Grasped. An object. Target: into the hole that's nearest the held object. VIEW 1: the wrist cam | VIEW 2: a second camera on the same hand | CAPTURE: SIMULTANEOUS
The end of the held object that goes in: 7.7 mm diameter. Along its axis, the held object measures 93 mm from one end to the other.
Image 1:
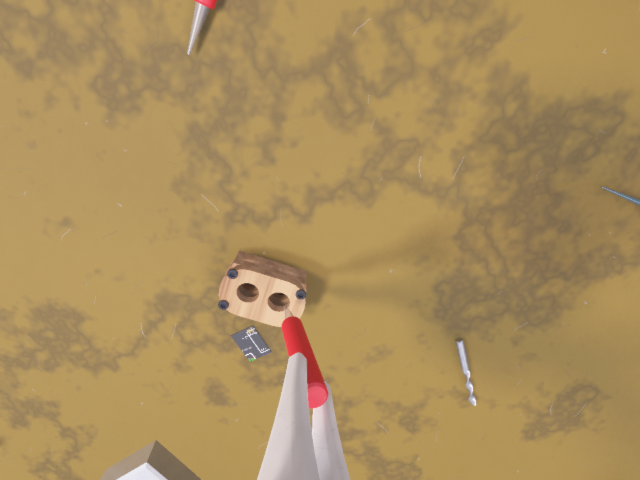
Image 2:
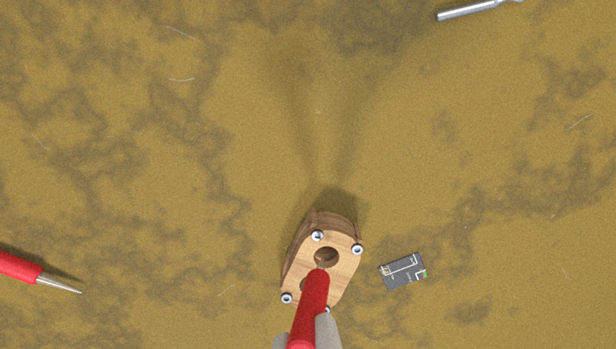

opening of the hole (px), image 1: [278, 302]
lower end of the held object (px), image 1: [285, 306]
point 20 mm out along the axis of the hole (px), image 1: [275, 319]
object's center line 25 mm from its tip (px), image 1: [291, 324]
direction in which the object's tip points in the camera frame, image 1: [-0.19, -0.23, 0.95]
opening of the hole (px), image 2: [326, 257]
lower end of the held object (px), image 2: [322, 259]
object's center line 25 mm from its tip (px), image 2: [318, 278]
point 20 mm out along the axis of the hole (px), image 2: [329, 278]
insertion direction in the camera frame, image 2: [-0.03, -0.40, 0.91]
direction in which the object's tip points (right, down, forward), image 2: [0.11, -0.19, 0.98]
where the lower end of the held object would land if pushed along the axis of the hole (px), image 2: [321, 248]
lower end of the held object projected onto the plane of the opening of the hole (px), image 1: [287, 297]

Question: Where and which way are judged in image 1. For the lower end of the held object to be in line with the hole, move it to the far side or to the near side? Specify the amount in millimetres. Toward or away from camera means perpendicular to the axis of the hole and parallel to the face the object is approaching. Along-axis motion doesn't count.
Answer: 4 mm to the far side

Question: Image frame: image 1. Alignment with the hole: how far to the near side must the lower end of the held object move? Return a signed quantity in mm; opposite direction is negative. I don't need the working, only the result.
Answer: -4

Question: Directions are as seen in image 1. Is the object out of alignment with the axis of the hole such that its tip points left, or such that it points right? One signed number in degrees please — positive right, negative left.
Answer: -10

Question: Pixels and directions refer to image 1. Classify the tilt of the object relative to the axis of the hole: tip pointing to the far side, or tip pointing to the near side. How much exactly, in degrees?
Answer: 11° to the far side

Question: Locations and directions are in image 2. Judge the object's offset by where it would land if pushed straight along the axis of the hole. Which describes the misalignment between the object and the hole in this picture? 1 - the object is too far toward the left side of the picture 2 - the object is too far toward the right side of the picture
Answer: 1

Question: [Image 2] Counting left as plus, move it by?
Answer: -2 mm

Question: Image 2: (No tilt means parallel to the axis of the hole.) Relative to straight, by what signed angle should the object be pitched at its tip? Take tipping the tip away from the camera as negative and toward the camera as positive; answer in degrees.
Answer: +14°

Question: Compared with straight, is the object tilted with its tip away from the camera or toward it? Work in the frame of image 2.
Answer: It's tilted with its tip away from the camera.
